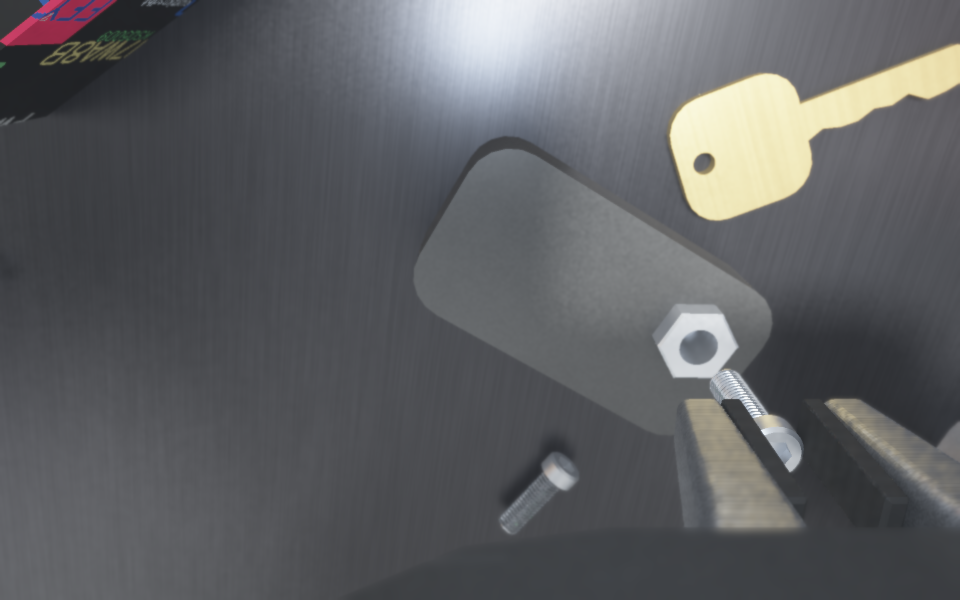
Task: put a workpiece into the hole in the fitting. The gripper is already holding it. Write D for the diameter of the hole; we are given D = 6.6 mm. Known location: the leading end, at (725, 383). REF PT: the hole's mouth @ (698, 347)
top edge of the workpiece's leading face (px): (727, 368)
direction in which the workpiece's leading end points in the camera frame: [0.00, -0.36, 0.93]
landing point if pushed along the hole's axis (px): (698, 343)
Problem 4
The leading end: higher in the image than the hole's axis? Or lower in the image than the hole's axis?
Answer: higher
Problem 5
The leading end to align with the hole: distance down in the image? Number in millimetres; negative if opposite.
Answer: 1
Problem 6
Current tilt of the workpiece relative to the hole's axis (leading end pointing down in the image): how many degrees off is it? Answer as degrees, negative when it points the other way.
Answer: 0
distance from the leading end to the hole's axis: 1 mm
